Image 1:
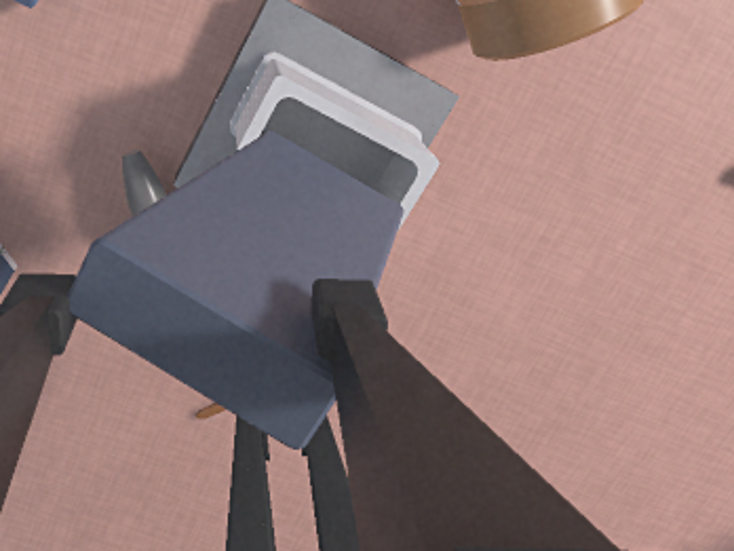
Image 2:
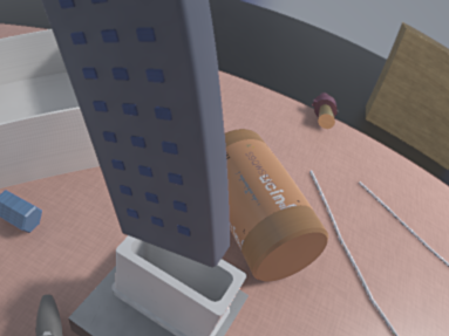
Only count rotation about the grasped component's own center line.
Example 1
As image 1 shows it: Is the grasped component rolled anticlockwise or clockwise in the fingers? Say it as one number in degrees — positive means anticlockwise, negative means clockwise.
-27
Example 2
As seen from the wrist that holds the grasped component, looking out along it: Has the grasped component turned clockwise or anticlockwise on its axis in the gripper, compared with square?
Clockwise
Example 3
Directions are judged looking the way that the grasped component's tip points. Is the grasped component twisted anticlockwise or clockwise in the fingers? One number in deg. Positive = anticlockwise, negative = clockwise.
-27
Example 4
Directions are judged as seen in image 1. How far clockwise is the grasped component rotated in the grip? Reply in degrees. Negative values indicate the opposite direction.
27
